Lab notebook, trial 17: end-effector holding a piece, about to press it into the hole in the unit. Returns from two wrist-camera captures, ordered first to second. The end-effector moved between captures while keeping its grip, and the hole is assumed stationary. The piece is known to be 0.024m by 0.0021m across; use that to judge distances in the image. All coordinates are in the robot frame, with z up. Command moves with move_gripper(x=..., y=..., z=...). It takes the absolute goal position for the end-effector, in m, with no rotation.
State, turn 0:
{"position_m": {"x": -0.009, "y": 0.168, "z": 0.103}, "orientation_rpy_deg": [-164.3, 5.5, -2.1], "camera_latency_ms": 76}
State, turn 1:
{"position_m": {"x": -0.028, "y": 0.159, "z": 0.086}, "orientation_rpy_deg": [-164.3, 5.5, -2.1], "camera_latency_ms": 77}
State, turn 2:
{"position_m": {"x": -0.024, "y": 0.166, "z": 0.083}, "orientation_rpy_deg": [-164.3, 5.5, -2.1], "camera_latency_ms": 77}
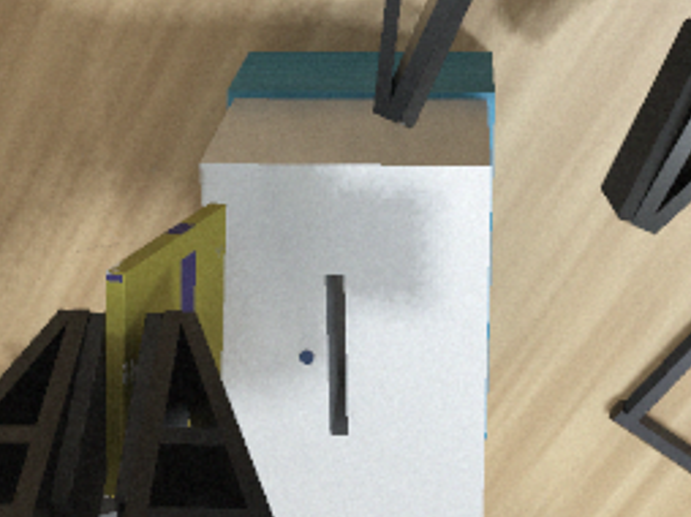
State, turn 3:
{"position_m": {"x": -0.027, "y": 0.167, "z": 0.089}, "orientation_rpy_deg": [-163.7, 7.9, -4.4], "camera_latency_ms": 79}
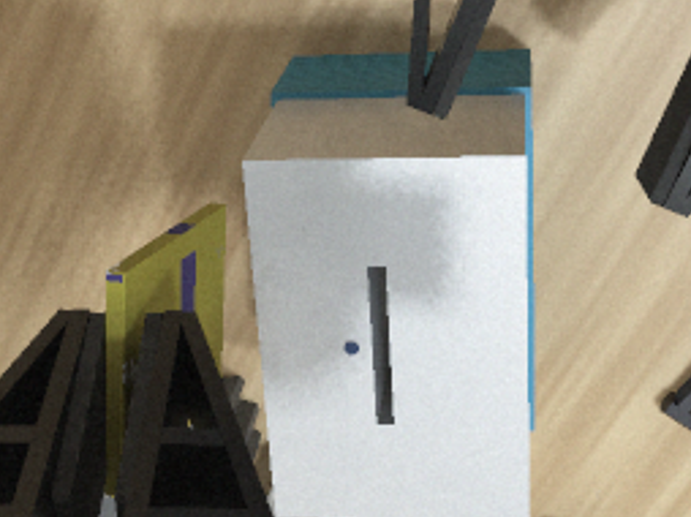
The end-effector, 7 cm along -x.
move_gripper(x=-0.097, y=0.167, z=0.089)
